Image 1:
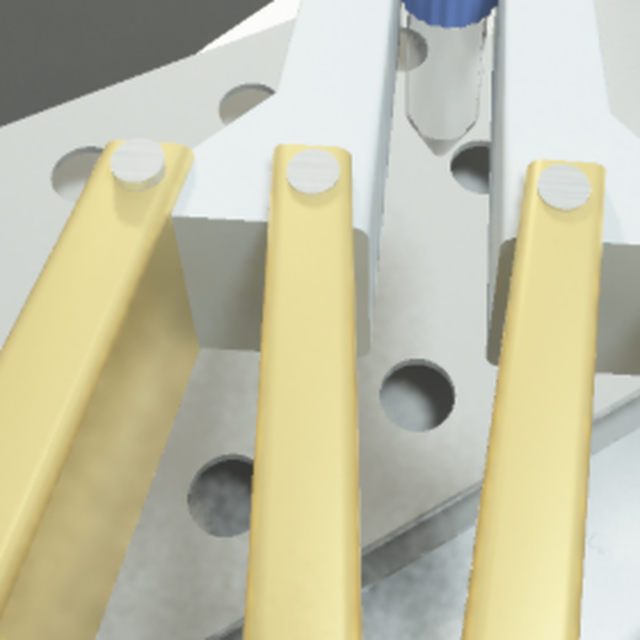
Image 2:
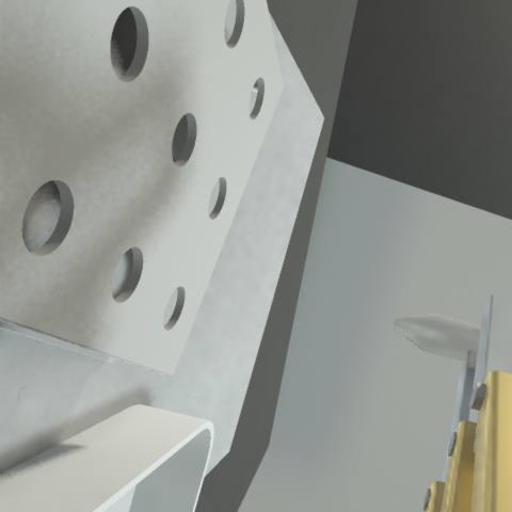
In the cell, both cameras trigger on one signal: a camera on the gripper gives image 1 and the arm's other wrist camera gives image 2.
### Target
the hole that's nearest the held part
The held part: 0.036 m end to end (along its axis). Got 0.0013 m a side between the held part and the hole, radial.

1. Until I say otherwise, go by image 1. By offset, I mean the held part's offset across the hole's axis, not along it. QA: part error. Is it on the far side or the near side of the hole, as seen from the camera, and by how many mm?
Far side, 8 mm
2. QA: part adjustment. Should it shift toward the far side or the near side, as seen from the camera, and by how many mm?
Near side, 8 mm
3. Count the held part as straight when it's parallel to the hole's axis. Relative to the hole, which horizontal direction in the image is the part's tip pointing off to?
Right
